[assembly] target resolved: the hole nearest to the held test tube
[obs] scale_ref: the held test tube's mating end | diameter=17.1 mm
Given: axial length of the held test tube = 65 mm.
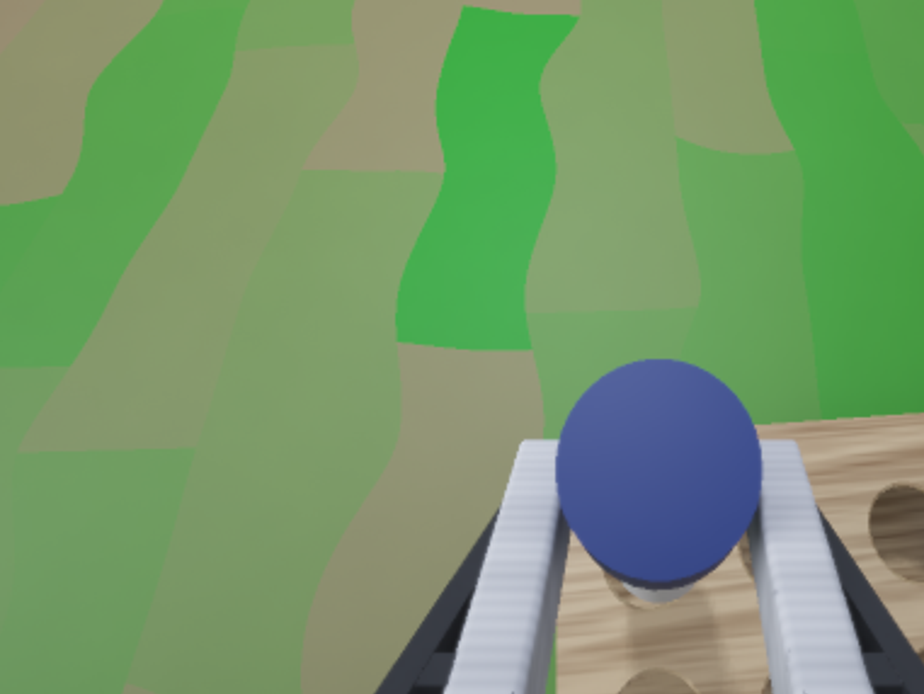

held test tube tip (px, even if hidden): [658, 546]
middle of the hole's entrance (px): [648, 554]
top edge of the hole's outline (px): [648, 505]
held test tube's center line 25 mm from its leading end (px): [658, 524]
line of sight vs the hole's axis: 4°
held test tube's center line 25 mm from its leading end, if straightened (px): [665, 532]
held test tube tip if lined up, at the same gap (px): [651, 545]
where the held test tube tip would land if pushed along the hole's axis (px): [654, 555]

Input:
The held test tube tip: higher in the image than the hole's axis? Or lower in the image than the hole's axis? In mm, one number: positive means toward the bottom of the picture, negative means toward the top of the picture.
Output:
+0.1

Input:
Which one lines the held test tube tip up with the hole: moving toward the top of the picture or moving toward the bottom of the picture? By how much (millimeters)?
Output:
0.1 mm up

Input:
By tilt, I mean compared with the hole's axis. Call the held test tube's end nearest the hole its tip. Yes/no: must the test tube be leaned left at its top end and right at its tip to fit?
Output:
no

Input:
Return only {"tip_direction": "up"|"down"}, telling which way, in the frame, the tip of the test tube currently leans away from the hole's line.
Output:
{"tip_direction": "down"}

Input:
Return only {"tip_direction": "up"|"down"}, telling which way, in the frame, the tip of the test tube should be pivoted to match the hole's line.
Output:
{"tip_direction": "up"}
